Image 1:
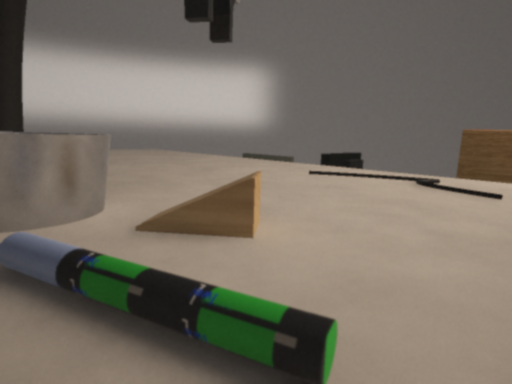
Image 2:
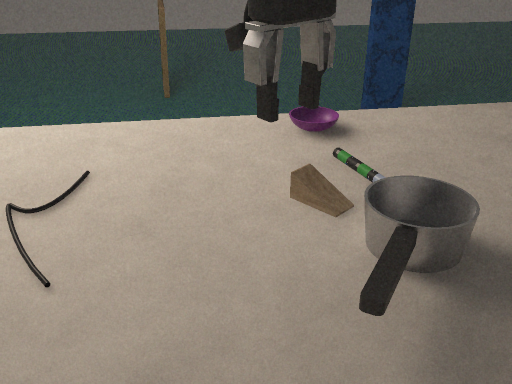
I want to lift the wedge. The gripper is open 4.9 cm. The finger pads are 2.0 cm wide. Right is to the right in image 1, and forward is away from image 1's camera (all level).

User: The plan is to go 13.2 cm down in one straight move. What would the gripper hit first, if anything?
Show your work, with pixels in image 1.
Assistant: Path of the gripper's tip: [211, 31] to [210, 178]
Height above the table: 15.1 cm to 1.9 cm
Nothing is in the way.
Answer: Nothing
